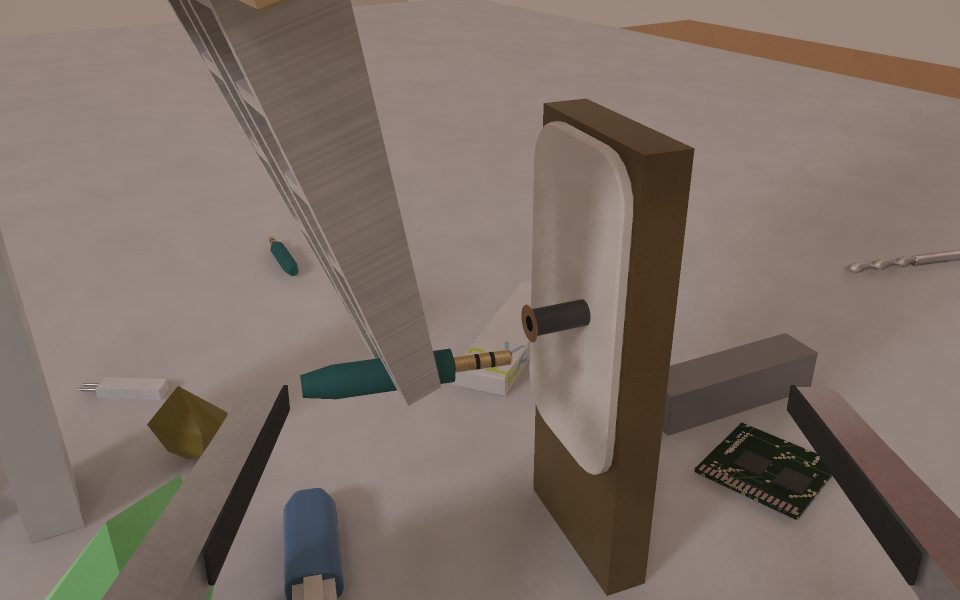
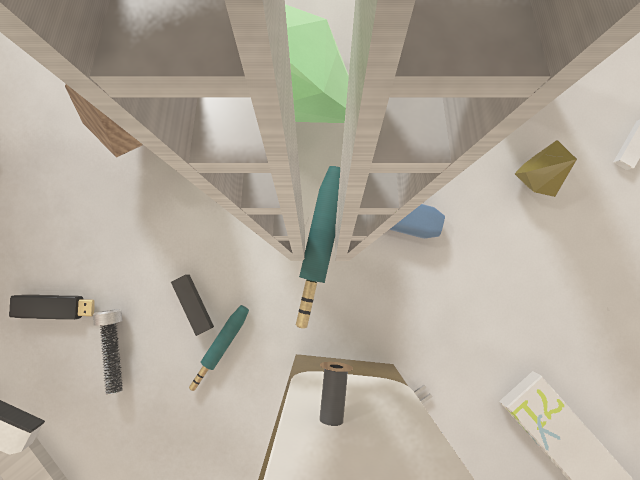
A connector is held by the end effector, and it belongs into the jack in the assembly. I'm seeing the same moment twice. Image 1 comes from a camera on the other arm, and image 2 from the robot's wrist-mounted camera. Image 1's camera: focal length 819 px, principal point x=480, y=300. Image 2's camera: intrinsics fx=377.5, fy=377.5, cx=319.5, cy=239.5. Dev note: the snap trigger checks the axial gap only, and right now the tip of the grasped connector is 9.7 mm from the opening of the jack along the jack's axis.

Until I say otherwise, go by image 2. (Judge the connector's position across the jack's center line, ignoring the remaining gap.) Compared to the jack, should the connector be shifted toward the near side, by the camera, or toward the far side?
Toward the near side, 1 mm.

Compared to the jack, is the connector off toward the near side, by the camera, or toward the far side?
Toward the far side, 1 mm.

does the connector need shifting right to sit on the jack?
yes

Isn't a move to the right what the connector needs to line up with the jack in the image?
Yes

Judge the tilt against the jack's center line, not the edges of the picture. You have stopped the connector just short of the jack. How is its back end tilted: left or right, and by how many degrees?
Right, 7.2°

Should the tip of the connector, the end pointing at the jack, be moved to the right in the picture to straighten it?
Yes

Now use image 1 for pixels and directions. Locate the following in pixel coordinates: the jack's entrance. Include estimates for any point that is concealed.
x=529, y=323

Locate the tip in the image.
x=511, y=356

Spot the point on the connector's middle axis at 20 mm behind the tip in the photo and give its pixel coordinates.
x=425, y=369

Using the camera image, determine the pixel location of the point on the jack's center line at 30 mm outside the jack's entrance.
x=412, y=347

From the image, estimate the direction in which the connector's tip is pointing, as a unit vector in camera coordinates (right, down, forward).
[0.97, -0.12, 0.22]

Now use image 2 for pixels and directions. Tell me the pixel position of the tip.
x=301, y=327

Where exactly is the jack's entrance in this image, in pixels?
x=336, y=366

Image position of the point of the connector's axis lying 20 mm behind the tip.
x=316, y=259

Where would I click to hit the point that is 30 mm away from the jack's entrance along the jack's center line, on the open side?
x=346, y=261

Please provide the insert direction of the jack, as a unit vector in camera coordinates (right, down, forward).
[-0.10, 0.99, -0.06]

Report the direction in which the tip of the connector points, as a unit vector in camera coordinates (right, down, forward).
[-0.22, 0.97, -0.05]

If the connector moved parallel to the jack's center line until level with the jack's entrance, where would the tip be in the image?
x=297, y=361

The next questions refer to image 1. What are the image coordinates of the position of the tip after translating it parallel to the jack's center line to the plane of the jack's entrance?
x=549, y=348

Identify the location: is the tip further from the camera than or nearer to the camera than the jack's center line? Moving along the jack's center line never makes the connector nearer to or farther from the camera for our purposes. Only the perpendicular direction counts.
nearer

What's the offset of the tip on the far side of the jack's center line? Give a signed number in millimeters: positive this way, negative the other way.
-9
